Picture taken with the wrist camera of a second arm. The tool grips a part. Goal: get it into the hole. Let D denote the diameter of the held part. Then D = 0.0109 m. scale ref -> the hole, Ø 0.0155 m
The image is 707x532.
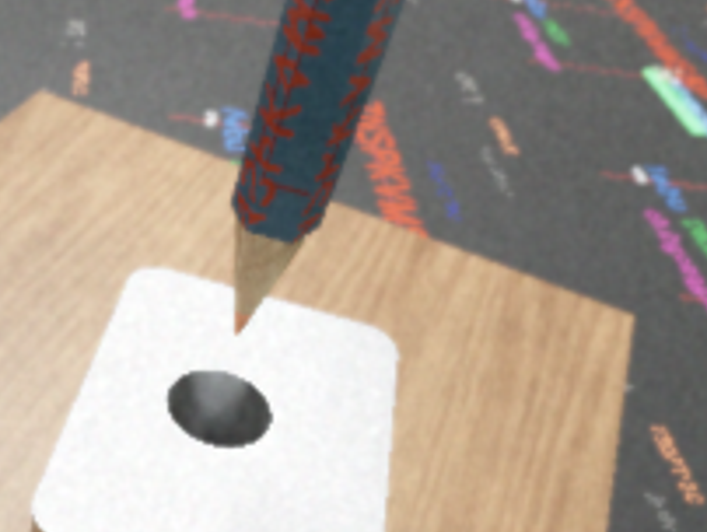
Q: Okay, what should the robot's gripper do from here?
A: Shift the part 1.6 mm nearer to the camera. Then push it straight in.

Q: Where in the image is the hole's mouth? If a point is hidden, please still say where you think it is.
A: (219, 407)

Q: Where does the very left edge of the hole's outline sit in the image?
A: (167, 390)

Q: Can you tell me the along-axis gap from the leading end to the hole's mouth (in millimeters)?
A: 12.5

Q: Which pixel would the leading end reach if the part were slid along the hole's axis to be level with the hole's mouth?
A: (215, 398)

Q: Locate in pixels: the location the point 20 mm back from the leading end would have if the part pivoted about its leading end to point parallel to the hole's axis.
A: (277, 205)
